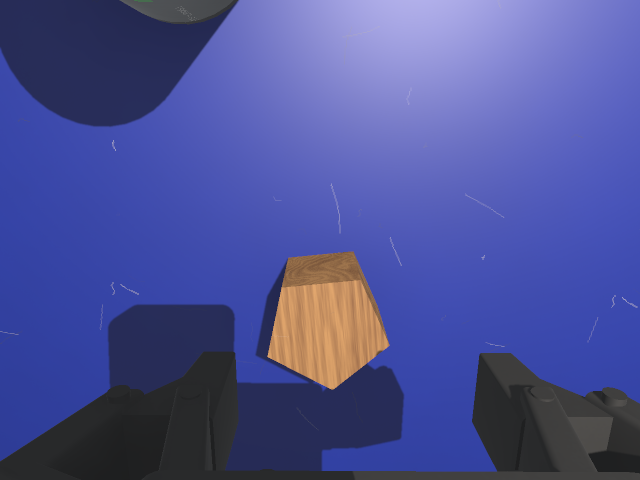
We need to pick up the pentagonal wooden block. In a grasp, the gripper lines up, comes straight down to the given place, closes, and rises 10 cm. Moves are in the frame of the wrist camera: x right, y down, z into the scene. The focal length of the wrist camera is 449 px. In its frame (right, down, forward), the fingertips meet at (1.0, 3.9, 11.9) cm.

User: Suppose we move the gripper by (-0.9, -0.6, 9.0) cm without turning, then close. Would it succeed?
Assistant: Yes

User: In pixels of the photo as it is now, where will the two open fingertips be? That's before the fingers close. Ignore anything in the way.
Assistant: (254, 312) and (390, 312)

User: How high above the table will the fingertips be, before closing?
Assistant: 2.6 cm

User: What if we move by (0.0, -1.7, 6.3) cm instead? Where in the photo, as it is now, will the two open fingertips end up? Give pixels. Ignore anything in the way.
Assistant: (265, 293) and (421, 294)

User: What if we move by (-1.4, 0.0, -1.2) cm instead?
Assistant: (167, 404) and (433, 406)

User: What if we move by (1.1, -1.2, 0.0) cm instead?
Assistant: (277, 343) and (515, 345)
